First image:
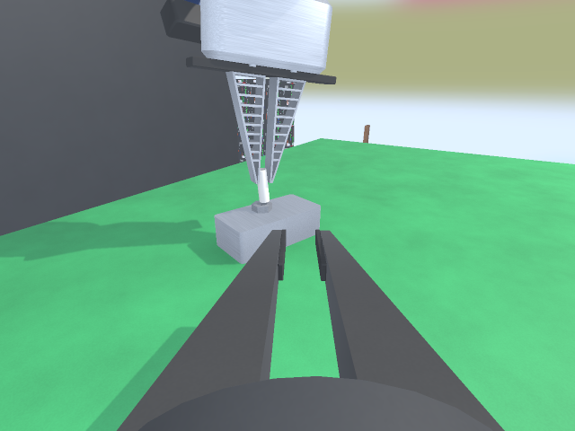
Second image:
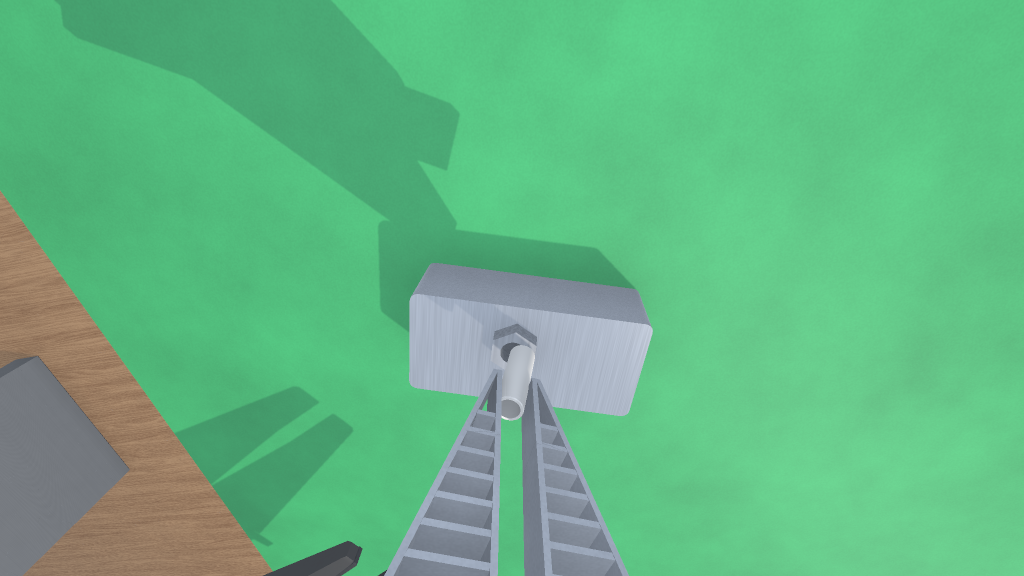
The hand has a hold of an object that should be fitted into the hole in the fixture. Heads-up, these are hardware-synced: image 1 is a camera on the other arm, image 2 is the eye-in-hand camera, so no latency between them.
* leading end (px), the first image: [264, 200]
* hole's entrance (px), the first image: [261, 203]
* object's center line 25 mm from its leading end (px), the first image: [261, 174]
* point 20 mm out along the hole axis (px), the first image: [261, 181]
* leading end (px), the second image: [522, 356]
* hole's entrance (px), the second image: [513, 353]
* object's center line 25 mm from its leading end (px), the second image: [511, 400]
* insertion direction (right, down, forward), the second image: [0.08, -0.45, 0.89]
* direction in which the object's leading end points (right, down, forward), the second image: [0.16, -0.42, 0.89]
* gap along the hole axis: 0.1 cm
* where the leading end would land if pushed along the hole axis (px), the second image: [522, 353]
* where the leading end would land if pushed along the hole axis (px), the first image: [264, 202]
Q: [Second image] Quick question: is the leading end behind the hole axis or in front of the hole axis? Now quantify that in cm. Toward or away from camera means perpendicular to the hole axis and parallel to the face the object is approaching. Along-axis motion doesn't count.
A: 0.0 cm
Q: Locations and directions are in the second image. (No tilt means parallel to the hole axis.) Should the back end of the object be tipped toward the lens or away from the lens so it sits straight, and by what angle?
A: Away from the lens, 1.6°
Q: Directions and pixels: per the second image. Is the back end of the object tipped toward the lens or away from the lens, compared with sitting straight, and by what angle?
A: Toward the lens, 1.6°
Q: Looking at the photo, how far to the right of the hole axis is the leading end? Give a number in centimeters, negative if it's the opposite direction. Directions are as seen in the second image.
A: +0.3
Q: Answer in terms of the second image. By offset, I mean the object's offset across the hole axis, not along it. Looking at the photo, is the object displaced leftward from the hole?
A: No
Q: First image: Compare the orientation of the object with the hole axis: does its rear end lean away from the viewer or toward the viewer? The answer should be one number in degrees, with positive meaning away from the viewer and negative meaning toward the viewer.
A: -1.7
